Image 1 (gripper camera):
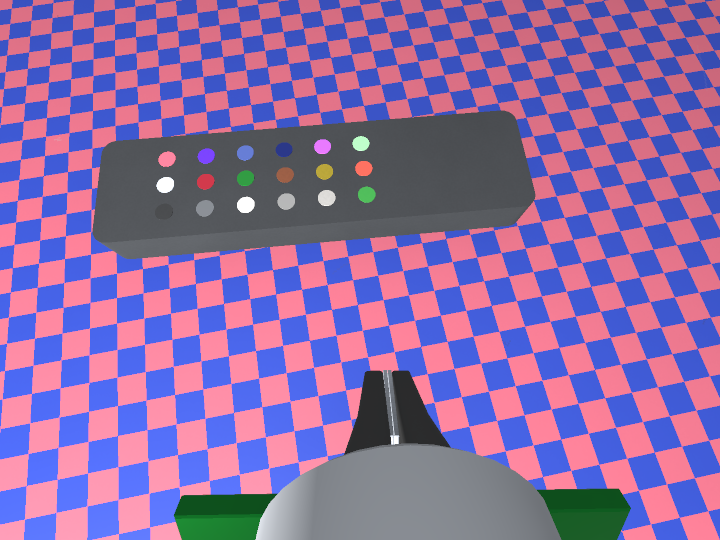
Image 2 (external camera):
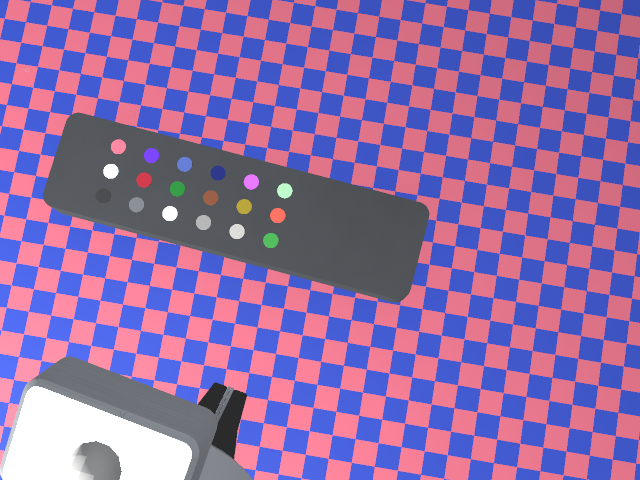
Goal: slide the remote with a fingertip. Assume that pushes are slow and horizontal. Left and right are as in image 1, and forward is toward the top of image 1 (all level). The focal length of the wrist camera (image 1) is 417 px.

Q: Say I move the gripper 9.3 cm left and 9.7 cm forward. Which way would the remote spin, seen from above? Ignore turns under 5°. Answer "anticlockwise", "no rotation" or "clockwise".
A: clockwise

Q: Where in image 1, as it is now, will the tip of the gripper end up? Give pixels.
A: (165, 149)

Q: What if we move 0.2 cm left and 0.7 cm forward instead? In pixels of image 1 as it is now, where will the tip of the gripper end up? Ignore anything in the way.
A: (380, 361)
